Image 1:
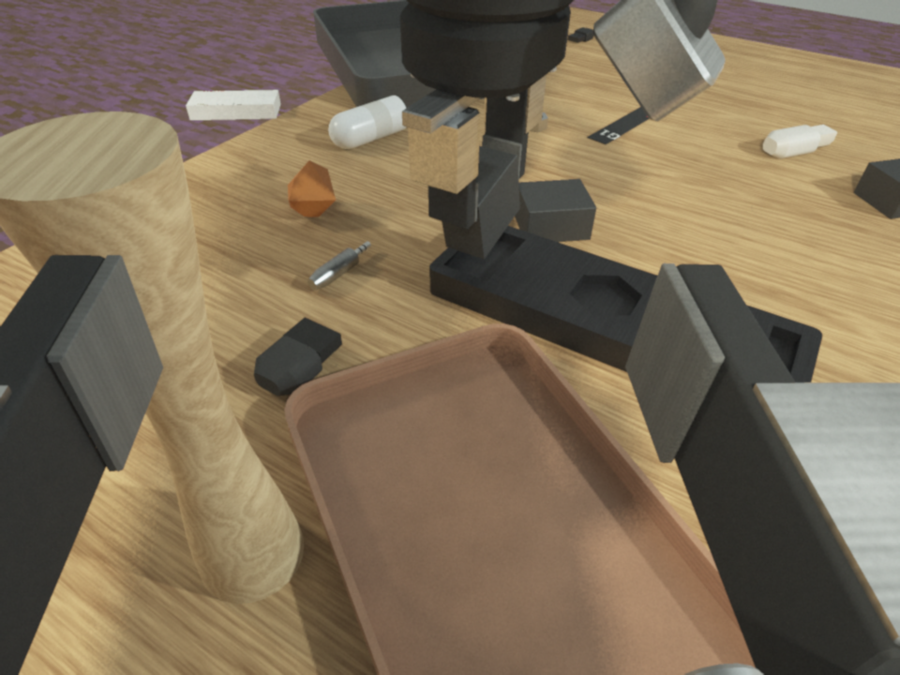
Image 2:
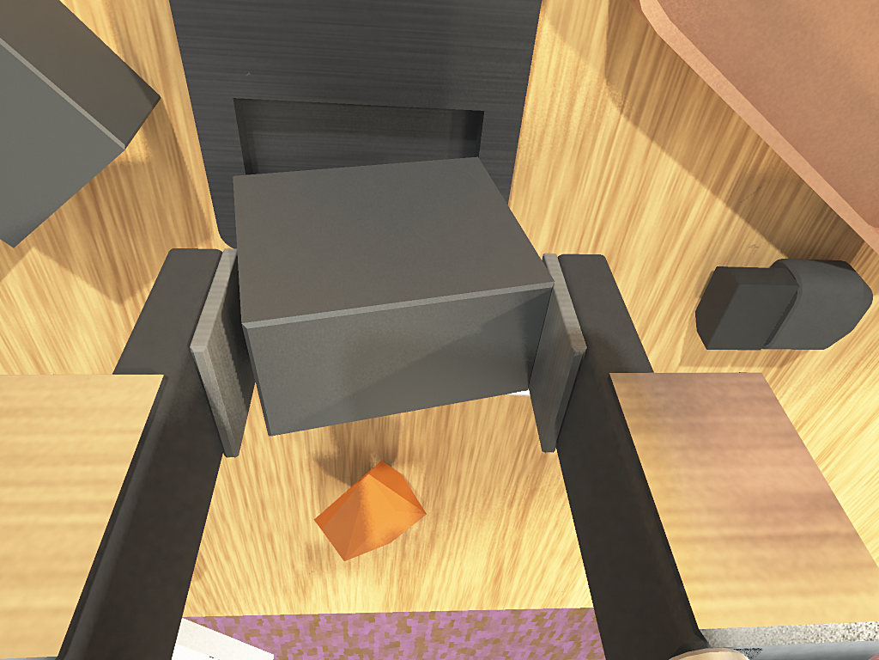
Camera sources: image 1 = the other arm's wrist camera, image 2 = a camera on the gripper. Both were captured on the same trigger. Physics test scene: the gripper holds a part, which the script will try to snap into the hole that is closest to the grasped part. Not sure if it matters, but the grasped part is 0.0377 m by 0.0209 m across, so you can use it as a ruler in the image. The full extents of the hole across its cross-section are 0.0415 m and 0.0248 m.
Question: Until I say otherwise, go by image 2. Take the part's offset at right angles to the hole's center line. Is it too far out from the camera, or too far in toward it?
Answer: Too far out from the camera, 1.5 mm.

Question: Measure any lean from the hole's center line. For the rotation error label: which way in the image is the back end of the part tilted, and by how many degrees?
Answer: Right, 12°

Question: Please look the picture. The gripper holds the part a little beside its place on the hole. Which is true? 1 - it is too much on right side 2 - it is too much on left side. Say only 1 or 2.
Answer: 1

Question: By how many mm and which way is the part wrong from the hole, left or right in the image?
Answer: 0.7 mm right

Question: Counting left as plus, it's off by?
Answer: -0.7 mm
